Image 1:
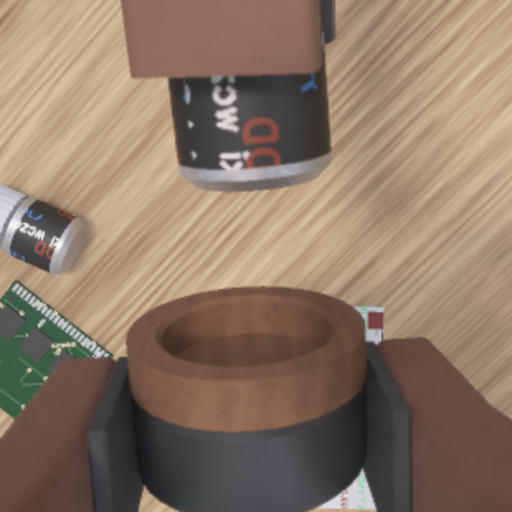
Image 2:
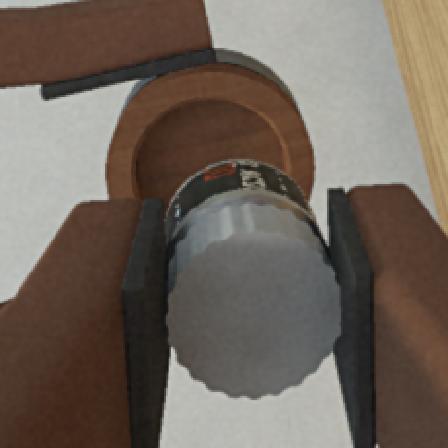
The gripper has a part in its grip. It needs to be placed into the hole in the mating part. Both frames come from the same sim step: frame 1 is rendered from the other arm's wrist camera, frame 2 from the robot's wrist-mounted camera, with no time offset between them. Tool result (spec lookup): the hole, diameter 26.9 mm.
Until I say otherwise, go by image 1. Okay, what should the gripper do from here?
Swing the part's back end 3° right and 2° to the near side, pivoting on its leading end. Move the part 2.6 mm left and 3.6 mm to the near side. Then slide it straight in.
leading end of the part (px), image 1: [257, 178]
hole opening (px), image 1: [247, 327]
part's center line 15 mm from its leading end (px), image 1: [247, 79]
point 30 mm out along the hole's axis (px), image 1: [237, 138]
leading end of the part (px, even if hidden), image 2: [238, 227]
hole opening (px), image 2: [211, 172]
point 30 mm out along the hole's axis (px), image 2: [212, 232]
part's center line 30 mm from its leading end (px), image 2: [252, 297]
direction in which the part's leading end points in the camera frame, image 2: [-0.19, -0.14, 0.97]
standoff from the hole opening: 23.1 mm
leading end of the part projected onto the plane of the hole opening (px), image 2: [234, 181]
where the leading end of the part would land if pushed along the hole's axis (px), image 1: [263, 317]

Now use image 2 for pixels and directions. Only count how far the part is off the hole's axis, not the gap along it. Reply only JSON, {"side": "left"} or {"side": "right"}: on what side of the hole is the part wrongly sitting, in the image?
{"side": "right"}

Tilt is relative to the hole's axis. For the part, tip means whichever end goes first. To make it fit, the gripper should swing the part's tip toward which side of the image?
Right
